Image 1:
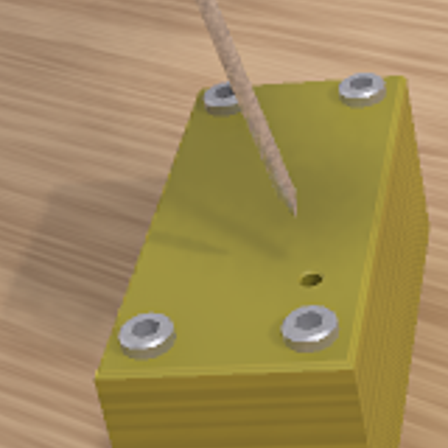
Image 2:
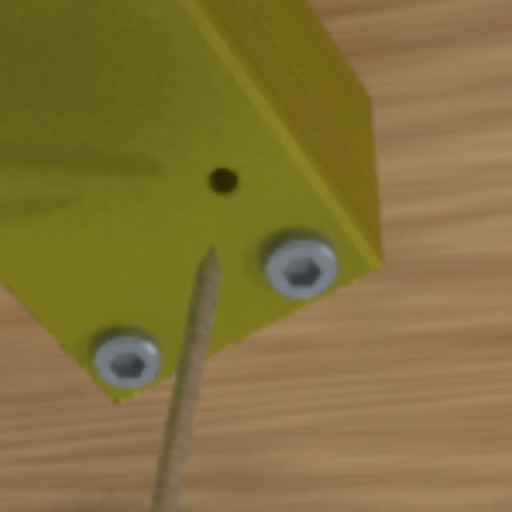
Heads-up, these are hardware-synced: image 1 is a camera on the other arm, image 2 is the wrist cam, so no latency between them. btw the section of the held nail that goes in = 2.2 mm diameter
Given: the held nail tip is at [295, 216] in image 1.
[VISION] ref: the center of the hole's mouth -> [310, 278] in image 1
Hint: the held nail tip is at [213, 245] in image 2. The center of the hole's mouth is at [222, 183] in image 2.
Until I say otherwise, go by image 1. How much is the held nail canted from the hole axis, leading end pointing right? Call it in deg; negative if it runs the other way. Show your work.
Leading end at [295, 216]
20 mm back along its center line: [238, 78]
If it were straight, that would be at [267, 72]
The difference has a component of 30.0 px left
At about 8.81 px/mm, that's 30.0 / 8.81 = 3.4 mm
Its tail end leans asin(3.4 / 20) = 10° that way, so its leading end points right
Final answer: 10
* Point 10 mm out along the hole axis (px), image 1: [297, 210]
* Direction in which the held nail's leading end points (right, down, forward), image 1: [0.31, 0.84, 0.44]
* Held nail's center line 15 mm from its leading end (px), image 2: [187, 382]
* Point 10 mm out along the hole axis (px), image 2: [221, 257]
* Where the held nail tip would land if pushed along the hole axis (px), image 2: [214, 181]
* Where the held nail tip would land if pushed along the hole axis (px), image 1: [307, 275]
